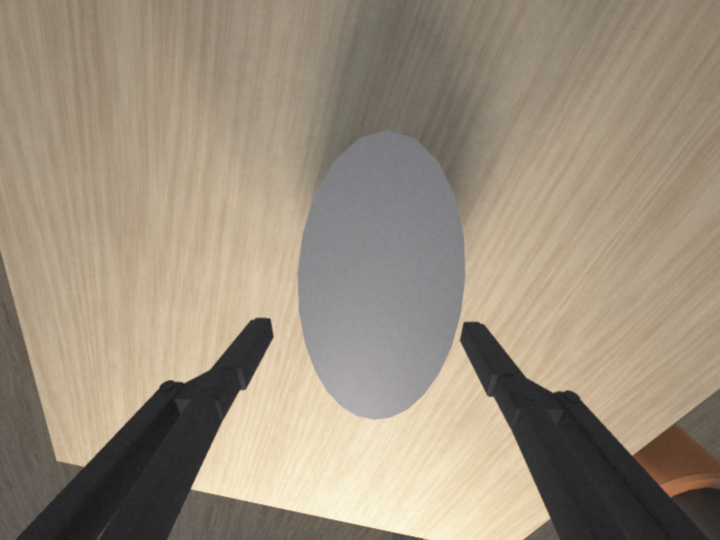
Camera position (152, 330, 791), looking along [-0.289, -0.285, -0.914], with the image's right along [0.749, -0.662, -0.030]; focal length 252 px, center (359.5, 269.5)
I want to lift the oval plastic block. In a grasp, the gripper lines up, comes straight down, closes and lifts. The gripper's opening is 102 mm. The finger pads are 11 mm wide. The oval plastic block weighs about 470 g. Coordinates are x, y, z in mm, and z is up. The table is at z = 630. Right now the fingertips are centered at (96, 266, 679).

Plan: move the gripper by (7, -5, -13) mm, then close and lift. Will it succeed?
Yes.
